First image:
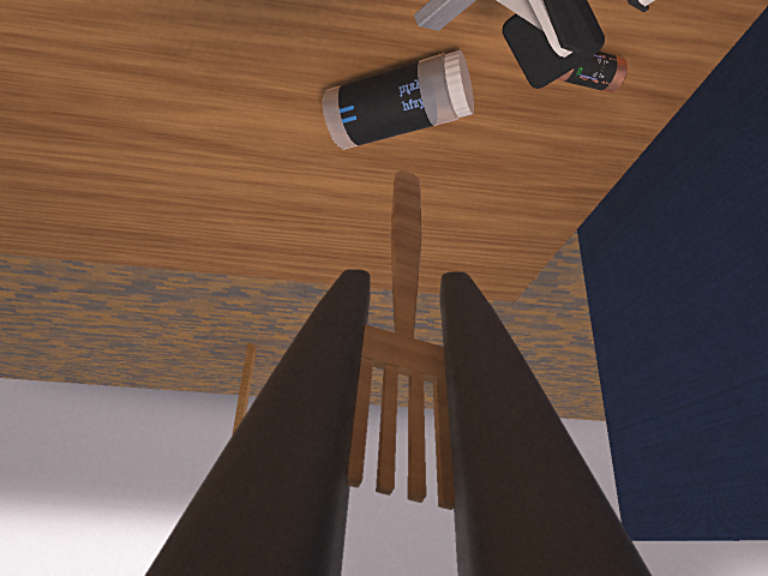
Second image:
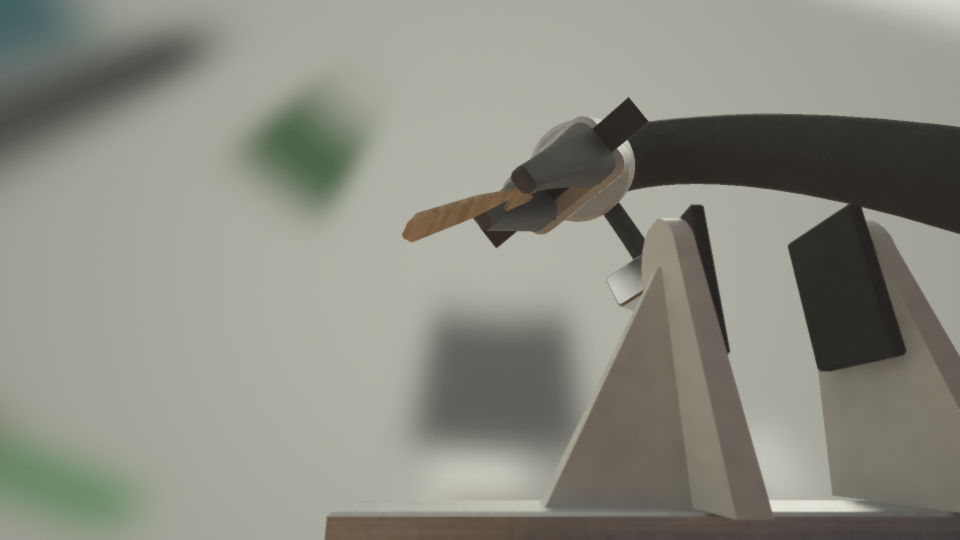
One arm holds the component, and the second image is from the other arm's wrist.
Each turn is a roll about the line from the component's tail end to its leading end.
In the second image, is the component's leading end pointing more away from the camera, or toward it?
Toward
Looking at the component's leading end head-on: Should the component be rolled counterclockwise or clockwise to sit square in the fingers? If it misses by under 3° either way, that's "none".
Clockwise
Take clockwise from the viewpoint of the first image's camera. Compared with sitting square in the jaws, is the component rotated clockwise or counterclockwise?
Clockwise
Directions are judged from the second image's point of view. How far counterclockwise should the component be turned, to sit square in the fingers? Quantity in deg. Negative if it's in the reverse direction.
-18.5
